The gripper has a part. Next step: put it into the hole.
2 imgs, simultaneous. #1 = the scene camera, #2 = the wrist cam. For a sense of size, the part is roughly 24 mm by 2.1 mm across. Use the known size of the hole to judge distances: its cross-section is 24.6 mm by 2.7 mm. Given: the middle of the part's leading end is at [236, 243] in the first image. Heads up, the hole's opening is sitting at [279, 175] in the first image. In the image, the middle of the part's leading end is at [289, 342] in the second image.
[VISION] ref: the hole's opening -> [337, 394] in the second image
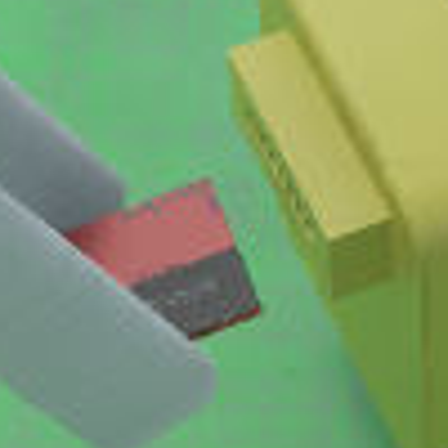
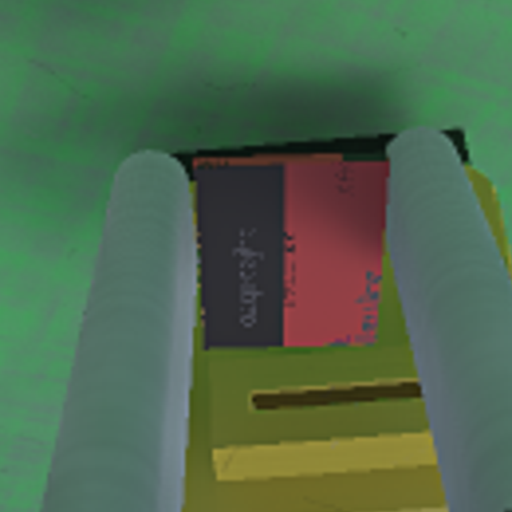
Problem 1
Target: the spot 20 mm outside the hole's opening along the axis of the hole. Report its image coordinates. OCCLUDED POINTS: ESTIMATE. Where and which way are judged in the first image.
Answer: [148, 222]
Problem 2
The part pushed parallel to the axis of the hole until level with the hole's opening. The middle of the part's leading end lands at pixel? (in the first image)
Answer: [297, 221]
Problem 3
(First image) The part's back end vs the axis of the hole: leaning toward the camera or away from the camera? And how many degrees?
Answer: away, 10 degrees
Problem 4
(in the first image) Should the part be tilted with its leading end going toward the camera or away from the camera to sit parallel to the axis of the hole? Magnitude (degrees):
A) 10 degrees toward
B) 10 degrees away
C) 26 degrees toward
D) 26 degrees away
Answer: B
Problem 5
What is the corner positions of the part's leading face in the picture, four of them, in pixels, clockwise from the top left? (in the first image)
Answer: [208, 175], [261, 305], [264, 313], [211, 183]
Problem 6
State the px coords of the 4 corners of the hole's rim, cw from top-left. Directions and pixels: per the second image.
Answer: [252, 393], [421, 379], [423, 395], [253, 408]
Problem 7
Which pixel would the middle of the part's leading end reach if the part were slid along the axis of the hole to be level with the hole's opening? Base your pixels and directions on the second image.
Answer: [292, 379]
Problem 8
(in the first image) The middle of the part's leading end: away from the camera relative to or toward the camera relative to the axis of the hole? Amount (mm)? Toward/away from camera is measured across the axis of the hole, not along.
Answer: toward, 1.0 mm
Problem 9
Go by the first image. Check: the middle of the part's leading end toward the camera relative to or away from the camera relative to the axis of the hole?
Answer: toward
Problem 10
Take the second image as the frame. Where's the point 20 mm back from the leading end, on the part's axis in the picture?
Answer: [290, 233]
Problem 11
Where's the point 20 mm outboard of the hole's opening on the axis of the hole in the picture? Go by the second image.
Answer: [335, 312]
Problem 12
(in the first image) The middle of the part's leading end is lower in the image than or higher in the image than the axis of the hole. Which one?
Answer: lower
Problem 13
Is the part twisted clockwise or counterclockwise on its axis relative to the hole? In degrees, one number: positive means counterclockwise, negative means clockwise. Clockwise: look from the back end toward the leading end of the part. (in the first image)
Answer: 0
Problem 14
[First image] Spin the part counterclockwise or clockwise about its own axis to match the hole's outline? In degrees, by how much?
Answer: 0 degrees
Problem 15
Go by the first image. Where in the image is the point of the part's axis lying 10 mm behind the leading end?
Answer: [170, 270]
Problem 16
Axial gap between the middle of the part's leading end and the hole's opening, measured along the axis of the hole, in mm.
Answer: 9.4 mm
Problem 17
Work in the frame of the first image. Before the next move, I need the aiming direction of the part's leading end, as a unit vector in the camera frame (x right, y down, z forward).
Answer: [0.92, -0.37, 0.08]
